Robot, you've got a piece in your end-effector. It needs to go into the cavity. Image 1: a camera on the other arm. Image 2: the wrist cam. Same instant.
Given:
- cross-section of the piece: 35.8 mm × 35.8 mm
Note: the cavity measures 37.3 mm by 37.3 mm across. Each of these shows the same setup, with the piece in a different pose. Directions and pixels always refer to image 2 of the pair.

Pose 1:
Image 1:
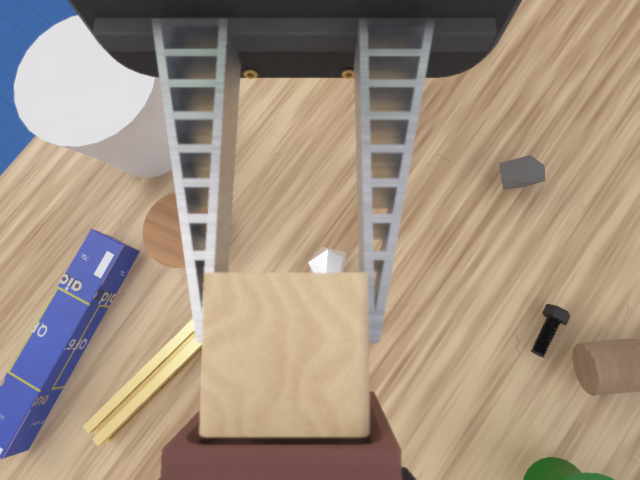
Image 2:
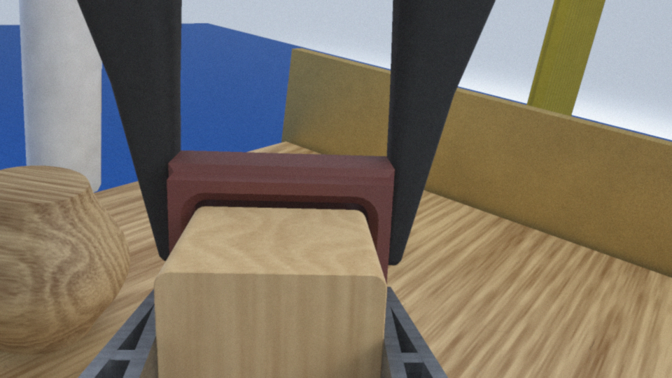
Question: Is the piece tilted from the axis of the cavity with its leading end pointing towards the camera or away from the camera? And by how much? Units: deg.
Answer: 0°
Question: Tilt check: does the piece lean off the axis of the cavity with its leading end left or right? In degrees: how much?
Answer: 0°
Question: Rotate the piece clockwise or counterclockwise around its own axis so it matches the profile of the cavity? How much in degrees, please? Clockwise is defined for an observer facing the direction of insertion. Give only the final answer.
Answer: 0°

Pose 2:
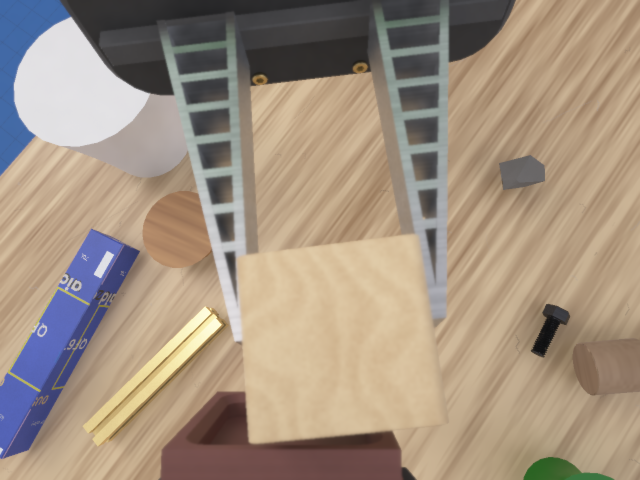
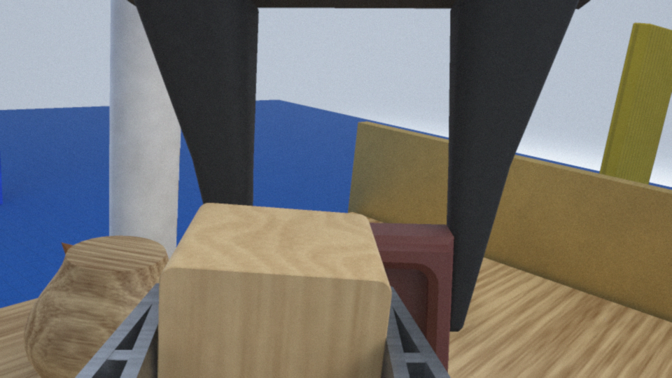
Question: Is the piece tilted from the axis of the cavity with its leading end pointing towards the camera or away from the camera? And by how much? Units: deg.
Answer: 5° towards
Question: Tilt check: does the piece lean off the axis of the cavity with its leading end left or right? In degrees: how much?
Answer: 8° left
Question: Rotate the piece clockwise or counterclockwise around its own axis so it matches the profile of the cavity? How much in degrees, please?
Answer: 5° counterclockwise

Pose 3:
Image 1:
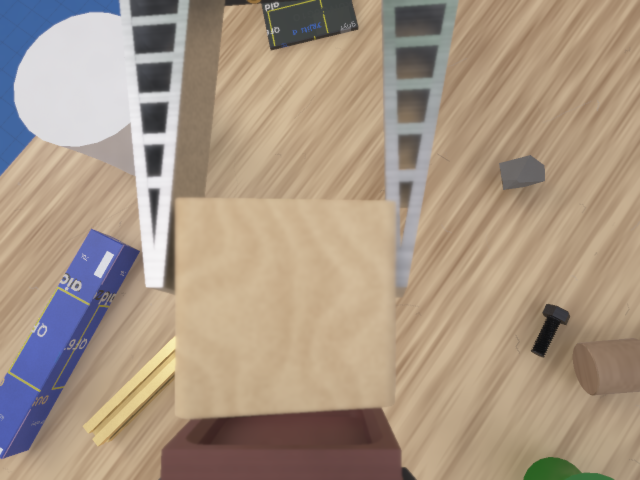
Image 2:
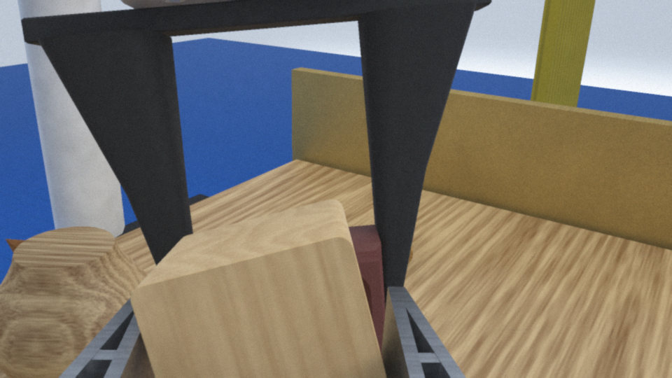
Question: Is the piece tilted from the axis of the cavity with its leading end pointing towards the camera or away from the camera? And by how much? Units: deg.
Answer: 6° away
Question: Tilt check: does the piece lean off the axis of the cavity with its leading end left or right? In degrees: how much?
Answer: 1° right
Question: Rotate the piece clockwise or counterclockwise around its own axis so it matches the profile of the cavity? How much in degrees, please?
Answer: 9° clockwise

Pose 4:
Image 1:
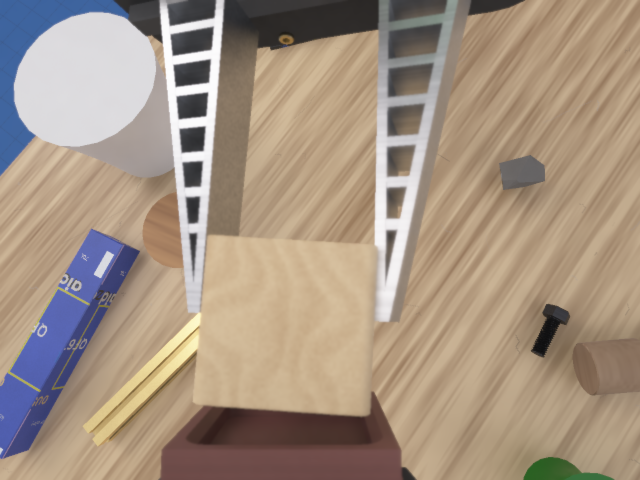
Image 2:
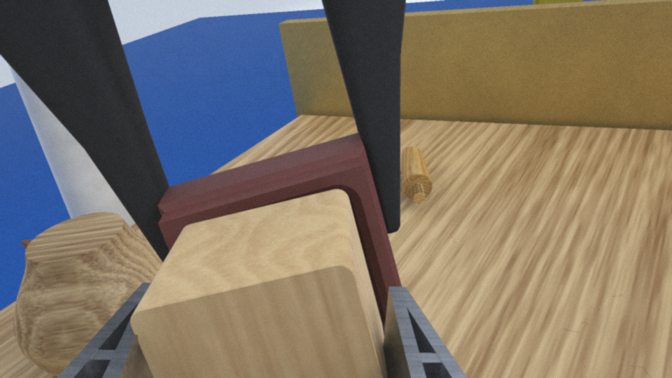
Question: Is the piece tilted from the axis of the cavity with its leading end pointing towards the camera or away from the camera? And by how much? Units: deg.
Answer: 1° towards
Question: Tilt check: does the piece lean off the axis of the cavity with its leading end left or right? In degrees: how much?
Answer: 3° right
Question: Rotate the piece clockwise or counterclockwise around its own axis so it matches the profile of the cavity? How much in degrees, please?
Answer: 1° counterclockwise
